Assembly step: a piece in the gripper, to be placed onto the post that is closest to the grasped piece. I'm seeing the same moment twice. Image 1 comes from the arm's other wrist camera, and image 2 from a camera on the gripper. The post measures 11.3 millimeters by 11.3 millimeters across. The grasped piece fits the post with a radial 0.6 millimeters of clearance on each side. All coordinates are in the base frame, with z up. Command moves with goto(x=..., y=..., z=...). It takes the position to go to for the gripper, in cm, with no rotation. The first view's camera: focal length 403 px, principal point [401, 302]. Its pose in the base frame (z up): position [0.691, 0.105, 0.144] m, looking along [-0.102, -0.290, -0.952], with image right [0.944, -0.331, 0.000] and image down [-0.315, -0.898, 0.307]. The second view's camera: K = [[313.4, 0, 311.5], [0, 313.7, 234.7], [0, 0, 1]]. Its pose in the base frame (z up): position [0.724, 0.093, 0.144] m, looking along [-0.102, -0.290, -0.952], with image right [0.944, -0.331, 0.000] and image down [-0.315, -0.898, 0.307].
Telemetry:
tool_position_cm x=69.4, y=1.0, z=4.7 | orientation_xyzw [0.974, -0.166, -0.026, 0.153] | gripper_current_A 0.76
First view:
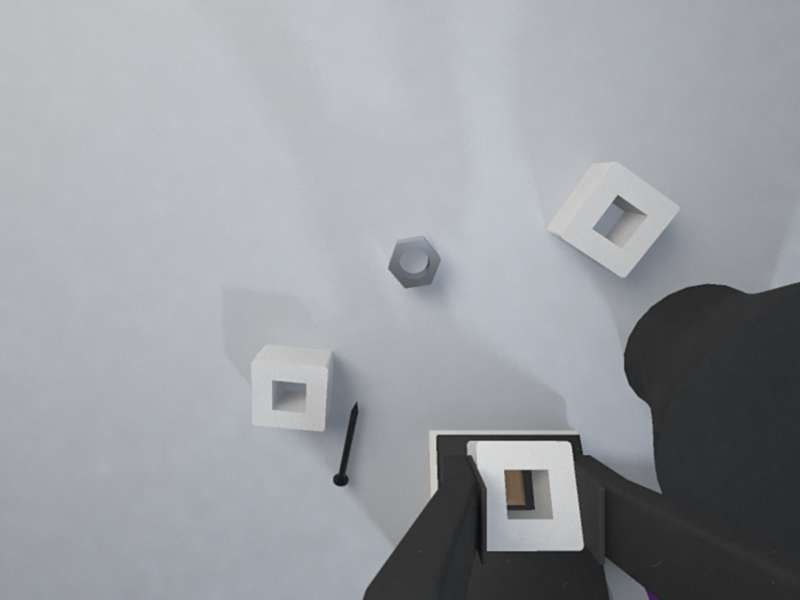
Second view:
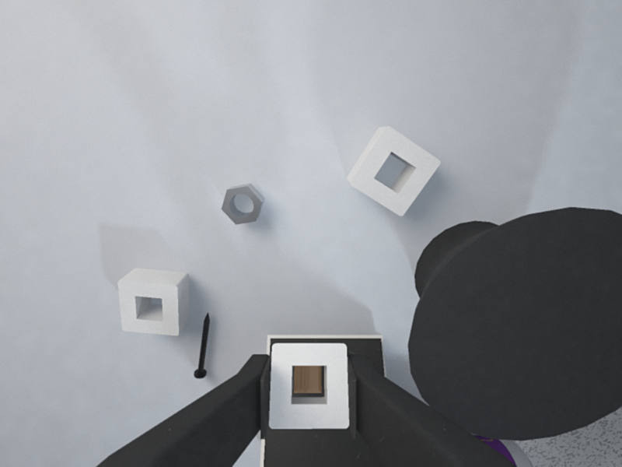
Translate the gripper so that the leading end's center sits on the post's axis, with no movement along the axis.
goto(x=69.4, y=1.1, z=4.6)
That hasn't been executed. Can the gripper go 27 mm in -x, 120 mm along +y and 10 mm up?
goto(x=66.7, y=13.0, z=5.7)
